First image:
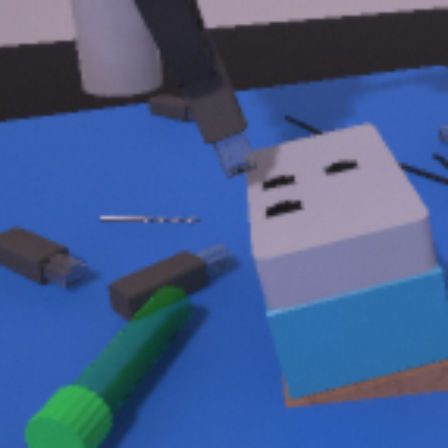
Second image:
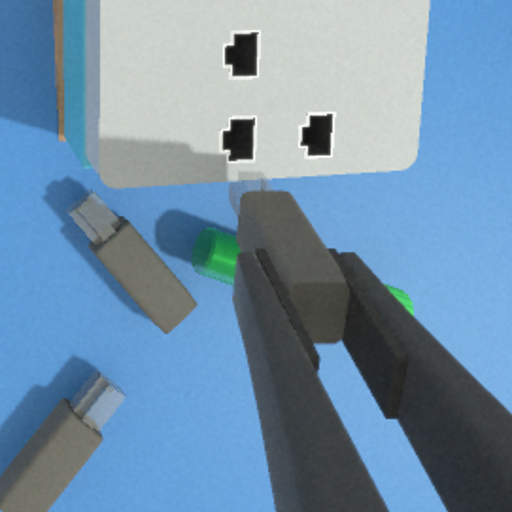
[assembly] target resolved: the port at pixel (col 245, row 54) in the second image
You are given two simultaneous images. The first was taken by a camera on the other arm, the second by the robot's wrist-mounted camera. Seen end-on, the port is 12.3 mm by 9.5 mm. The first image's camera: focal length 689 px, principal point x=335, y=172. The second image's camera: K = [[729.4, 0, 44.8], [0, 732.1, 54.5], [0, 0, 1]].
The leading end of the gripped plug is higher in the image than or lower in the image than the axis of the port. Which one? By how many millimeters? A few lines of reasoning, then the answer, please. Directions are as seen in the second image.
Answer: Tip at x=248, y=189, port at x=245, y=54
Gap along the axis ≈ 7.6 mm
Pushed straight in, it lands at x=237, y=180
Its miss has a component of 125.8 px down in the image
Scale that way ≈ 3.44 px/mm
Offset = 125.8 / 3.44 = 36.6 mm
So: 36.6 mm lower

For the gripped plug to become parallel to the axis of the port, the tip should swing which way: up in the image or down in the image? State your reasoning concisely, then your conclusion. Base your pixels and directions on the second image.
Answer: Tip at x=248, y=189
50 mm back along its center line: x=310, y=304
If it were straight, that would be at x=347, y=273
The difference has a component of 31.2 px down in the image
At about 4.43 px/mm, that's 31.2 / 4.43 = 7.0 mm
Its back end leans asin(7.0 / 50) = 8° that way, so its tip points up in the image
So: Down

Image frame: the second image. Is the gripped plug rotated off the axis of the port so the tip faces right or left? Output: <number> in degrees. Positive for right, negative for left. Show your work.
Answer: Tip at x=248, y=189
50 mm back along its center line: x=310, y=304
If it were straight, that would be at x=347, y=273
The difference has a component of 32.3 px left
At about 4.43 px/mm, that's 32.3 / 4.43 = 7.3 mm
Its back end leans asin(7.3 / 50) = 8° that way, so its tip points right
So: 8

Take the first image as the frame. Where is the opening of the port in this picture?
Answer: x=341, y=167

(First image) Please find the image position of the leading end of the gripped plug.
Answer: x=242, y=171

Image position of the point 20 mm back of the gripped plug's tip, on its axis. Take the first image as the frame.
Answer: x=222, y=122

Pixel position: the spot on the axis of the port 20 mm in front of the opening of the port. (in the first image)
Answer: x=330, y=119

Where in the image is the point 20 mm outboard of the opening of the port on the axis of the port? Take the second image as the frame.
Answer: x=277, y=68

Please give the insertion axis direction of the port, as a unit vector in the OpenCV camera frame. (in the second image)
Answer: [-0.15, -0.17, 0.97]

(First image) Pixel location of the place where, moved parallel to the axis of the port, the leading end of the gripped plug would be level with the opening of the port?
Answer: x=247, y=189

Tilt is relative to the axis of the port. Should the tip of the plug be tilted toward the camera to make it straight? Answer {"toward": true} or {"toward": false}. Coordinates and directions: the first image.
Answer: {"toward": false}

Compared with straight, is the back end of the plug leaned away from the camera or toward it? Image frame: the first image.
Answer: Away from the camera
